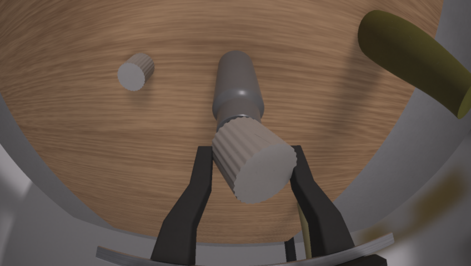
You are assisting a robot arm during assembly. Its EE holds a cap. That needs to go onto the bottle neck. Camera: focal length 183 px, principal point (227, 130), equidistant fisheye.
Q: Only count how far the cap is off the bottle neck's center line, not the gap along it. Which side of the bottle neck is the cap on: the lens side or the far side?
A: the lens side
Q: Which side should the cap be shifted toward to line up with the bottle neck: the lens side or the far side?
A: the far side
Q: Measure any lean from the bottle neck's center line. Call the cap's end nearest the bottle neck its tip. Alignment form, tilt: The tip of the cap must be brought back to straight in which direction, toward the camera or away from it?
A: The tip must be brought back 13° toward the camera.
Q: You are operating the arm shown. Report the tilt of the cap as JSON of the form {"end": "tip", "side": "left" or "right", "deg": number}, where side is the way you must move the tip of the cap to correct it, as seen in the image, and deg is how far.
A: {"end": "tip", "side": "right", "deg": 25}
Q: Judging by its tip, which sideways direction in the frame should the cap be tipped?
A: Right
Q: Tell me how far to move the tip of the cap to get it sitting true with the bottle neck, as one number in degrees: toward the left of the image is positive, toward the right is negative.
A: -25°
